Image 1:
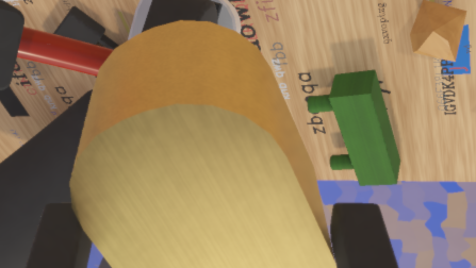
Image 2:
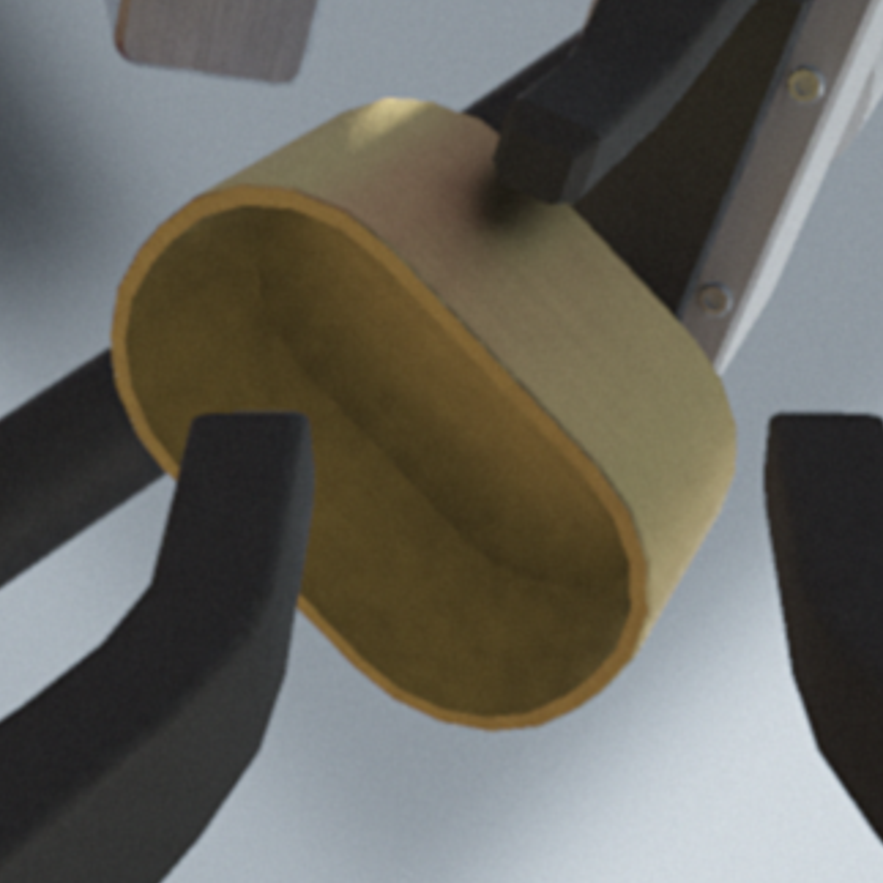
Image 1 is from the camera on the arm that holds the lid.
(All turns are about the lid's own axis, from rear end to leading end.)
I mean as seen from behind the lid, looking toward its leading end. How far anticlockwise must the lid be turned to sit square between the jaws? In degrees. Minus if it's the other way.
-24
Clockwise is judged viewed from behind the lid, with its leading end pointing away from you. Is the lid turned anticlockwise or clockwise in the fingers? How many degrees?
Anticlockwise, 24°
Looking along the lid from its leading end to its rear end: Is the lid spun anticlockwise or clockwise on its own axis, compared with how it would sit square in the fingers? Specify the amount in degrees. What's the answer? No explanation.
Clockwise, 24°
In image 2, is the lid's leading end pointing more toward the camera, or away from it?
Toward
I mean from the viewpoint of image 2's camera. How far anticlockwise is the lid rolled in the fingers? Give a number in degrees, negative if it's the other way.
-24
